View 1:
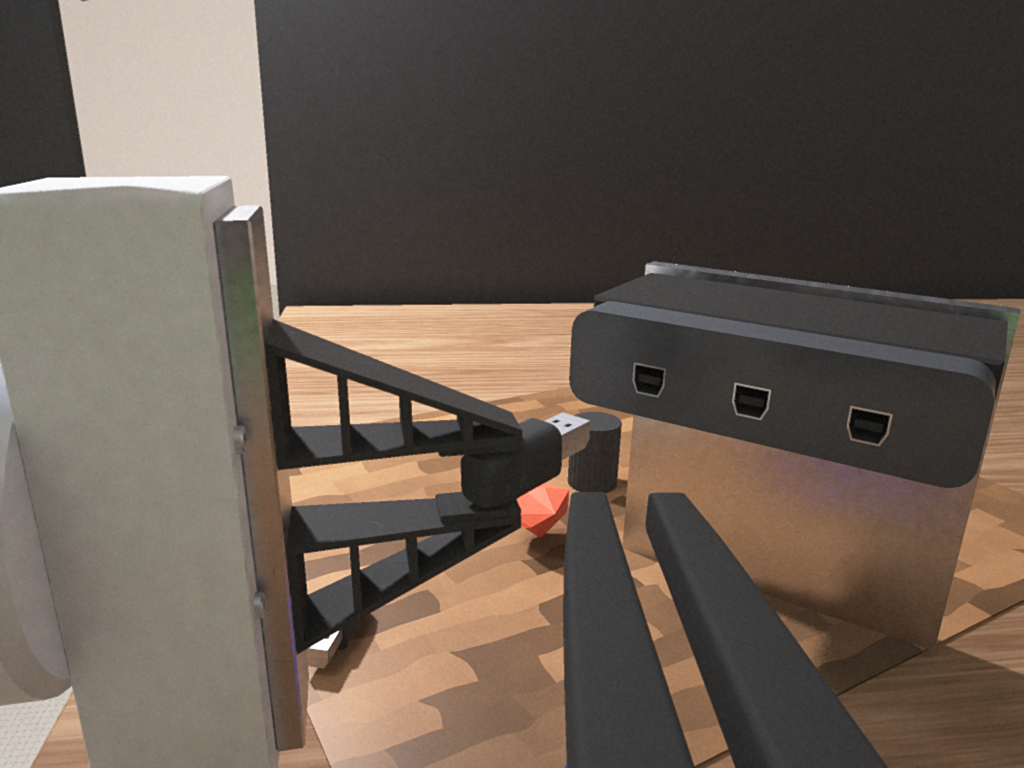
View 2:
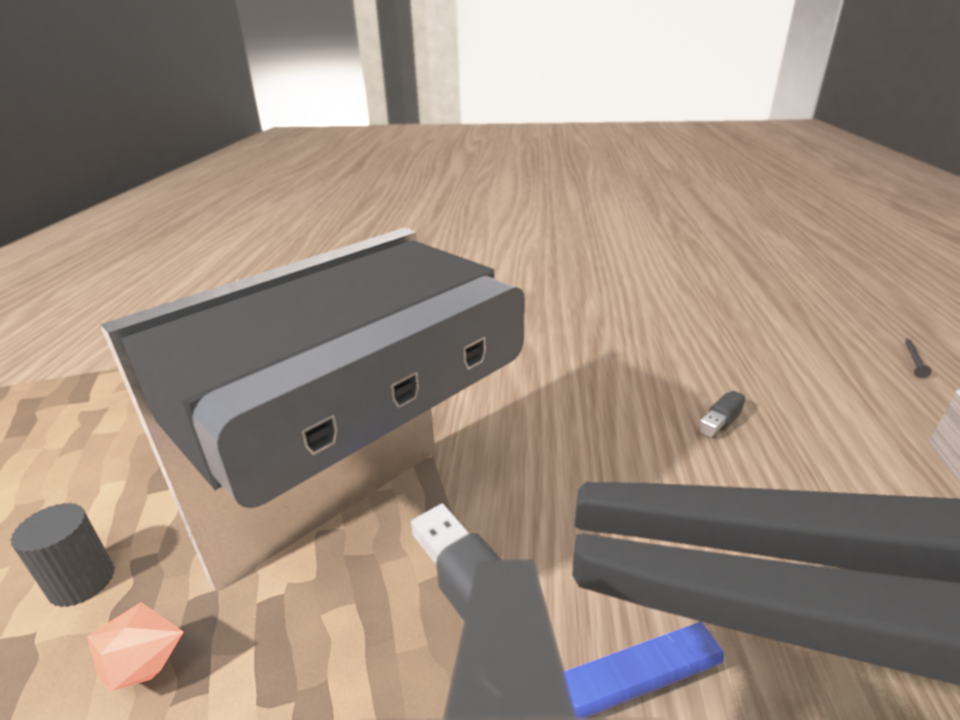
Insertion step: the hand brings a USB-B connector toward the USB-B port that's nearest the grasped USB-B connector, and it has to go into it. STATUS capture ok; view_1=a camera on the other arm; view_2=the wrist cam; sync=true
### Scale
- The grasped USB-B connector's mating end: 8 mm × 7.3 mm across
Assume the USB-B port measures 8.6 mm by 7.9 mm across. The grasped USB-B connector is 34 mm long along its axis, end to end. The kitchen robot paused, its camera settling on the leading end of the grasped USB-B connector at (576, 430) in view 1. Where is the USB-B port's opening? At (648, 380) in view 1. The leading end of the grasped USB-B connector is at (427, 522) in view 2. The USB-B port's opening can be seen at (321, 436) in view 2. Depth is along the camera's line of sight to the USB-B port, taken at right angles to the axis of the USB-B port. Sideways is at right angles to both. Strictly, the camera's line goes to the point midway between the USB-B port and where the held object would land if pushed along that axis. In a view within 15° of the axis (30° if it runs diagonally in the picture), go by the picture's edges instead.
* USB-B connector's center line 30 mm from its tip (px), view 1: (490, 474)
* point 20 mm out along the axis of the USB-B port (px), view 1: (618, 401)
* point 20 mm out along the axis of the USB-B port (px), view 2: (364, 471)
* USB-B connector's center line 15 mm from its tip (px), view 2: (466, 569)
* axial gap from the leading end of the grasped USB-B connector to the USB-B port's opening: 43.8 mm
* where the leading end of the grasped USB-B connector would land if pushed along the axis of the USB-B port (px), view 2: (320, 436)
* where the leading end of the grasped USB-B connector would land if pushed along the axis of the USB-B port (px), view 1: (648, 380)
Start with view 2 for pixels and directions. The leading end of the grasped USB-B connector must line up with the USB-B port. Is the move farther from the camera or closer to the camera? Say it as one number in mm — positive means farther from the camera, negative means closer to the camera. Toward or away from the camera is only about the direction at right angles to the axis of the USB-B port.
0.0
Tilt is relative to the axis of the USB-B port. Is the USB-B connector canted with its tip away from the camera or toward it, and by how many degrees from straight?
Tip away from the camera, 3°
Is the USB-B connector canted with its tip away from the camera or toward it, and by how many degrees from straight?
Tip away from the camera, 3°
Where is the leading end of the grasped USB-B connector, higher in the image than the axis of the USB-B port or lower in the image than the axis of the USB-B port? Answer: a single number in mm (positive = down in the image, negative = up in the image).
0.0
